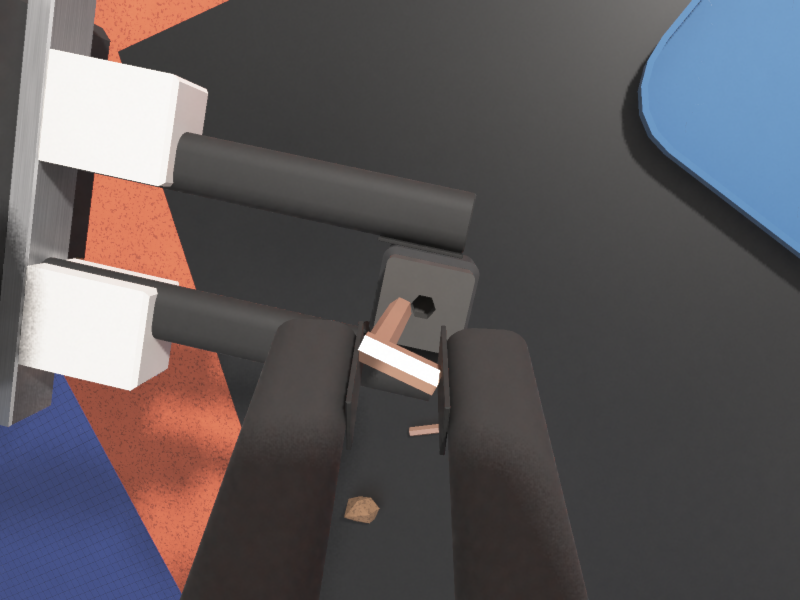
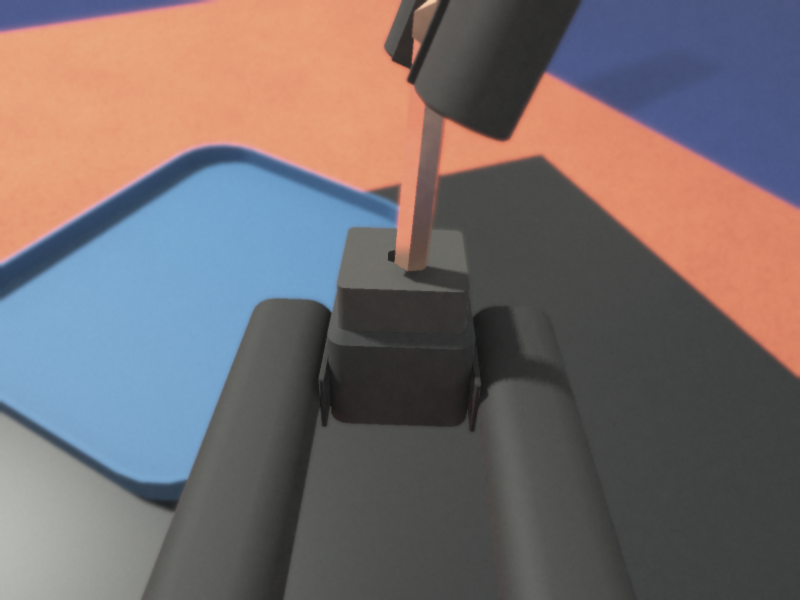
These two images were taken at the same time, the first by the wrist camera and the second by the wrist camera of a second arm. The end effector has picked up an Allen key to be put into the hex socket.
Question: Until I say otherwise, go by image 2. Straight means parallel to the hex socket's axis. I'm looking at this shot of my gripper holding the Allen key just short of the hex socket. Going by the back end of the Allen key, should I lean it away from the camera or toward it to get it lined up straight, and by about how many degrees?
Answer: Away from the camera, 4°
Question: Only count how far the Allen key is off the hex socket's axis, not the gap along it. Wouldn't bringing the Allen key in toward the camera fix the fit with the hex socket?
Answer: No
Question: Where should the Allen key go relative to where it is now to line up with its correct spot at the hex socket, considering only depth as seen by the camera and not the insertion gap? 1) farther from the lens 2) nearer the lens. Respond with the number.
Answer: 1
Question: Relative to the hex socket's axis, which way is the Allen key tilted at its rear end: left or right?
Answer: Right
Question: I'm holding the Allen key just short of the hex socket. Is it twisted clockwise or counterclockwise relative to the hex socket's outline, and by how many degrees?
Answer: Clockwise, 12 degrees.
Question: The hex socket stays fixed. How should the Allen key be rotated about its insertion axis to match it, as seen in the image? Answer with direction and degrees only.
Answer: counterclockwise 12 degrees
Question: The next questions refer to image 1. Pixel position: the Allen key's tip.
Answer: (400, 308)
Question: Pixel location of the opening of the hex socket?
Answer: (423, 307)
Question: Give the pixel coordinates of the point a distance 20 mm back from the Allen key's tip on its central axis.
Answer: (385, 334)
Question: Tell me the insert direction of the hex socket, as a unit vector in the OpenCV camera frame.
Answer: [0.05, -0.17, 0.99]
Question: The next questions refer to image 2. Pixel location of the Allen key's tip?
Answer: (411, 263)
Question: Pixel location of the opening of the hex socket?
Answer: (404, 256)
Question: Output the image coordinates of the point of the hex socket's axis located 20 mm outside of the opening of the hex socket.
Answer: (409, 115)
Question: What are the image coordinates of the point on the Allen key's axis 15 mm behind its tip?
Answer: (422, 159)
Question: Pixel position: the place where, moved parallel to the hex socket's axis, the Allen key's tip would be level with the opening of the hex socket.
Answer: (410, 272)
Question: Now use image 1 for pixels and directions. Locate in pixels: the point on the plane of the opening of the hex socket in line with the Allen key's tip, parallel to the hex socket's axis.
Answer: (401, 307)
